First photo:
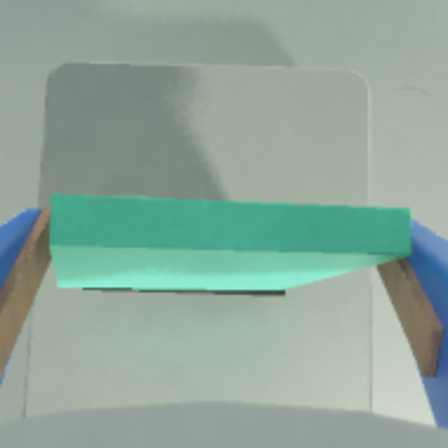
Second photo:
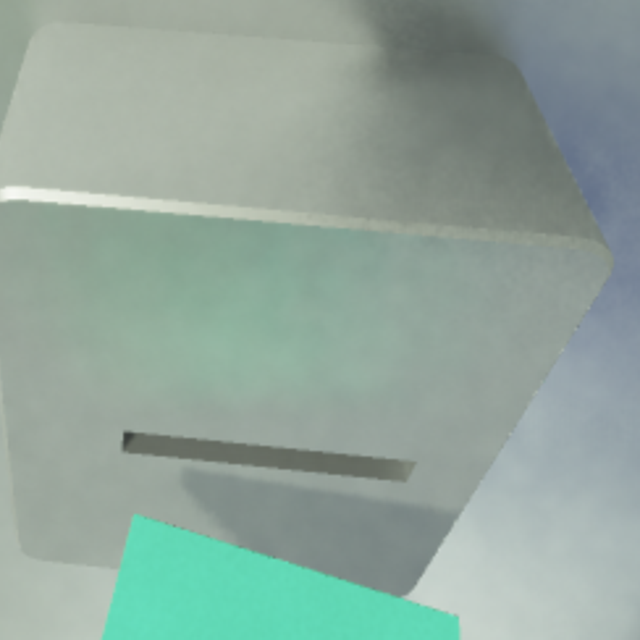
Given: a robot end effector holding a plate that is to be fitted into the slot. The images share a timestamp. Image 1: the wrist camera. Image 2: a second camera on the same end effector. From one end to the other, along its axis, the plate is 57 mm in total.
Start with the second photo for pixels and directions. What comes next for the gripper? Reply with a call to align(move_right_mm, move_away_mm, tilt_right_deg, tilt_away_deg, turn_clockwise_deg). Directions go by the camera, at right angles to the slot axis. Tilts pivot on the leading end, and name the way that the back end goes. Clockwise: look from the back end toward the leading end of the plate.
align(-1.9, 0.4, 11, 2, 2)
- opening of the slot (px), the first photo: (184, 278)
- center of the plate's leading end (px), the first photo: (171, 274)
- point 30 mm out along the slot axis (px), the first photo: (177, 260)
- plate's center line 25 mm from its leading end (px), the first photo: (193, 258)
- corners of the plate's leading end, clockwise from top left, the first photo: (59, 256), (277, 261), (277, 290), (58, 287)
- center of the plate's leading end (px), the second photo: (286, 570)
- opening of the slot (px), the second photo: (265, 456)
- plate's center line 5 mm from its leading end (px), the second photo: (281, 614)
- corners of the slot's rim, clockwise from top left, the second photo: (123, 431), (417, 461), (406, 482), (121, 452)
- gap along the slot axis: 14.7 mm
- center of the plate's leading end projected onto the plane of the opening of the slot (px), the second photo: (279, 455)
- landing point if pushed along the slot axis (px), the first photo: (175, 281)
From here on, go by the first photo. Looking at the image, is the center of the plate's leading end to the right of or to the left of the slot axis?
left
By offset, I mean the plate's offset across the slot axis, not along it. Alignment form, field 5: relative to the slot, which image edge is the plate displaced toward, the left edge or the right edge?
Left edge
